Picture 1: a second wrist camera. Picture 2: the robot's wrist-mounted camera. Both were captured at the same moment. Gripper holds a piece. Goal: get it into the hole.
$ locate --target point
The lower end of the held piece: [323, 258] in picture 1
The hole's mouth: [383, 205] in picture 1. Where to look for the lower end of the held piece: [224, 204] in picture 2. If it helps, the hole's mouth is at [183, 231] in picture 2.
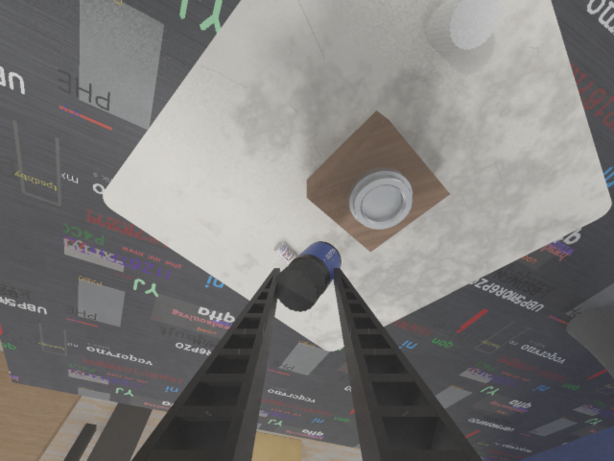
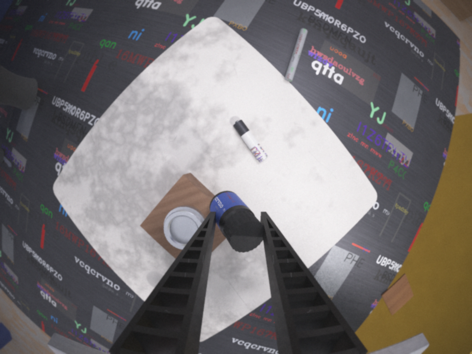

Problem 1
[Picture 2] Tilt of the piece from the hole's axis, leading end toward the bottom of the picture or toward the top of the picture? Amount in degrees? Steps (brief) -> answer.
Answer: Leading end at [224, 204]
30 mm back along its center line: [239, 226]
If it were straight, that would be at [220, 214]
The difference has a component of 13.3 px toward the bottom of the picture
At about 1.61 px/mm, that's 13.3 / 1.61 = 8.3 mm
Its tail end leans asin(8.3 / 30) = 16° that way, so its leading end points toward the top of the picture
Answer: 16 degrees up
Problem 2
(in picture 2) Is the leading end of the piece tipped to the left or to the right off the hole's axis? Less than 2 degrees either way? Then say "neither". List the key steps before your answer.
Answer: Leading end at [224, 204]
30 mm back along its center line: [239, 226]
If it were straight, that would be at [220, 214]
The difference has a component of 18.8 px to the right
At about 1.68 px/mm, that's 18.8 / 1.68 = 11.2 mm
Its tail end leans asin(11.2 / 30) = 22° that way, so its leading end points to the left
Answer: left
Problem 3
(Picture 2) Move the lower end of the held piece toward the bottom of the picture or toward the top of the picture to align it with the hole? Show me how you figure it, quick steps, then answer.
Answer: Leading end at [224, 204], hole at [183, 231]
Gap along the axis ≈ 17.2 mm
Pushed straight in, it lands at [225, 199]
Its miss has a component of 31.9 px toward the top of the picture
Scale that way ≈ 1.19 px/mm
Offset = 31.9 / 1.19 = 26.8 mm
Answer: down
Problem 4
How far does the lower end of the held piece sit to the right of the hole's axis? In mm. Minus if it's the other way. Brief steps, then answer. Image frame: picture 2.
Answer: Leading end at [224, 204], hole at [183, 231]
Gap along the axis ≈ 17.2 mm
Pushed straight in, it lands at [225, 199]
Its miss has a component of 43.4 px to the right
Scale that way ≈ 1.21 px/mm
Offset = 43.4 / 1.21 = 35.9 mm
Answer: 35.9
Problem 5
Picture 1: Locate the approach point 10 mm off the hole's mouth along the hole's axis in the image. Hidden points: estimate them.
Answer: [387, 213]
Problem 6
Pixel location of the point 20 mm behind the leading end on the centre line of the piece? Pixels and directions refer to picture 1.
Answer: [312, 271]
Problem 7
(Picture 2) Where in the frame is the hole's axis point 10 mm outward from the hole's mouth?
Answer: [180, 234]
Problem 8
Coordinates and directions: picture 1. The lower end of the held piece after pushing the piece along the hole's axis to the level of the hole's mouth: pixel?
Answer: [322, 241]
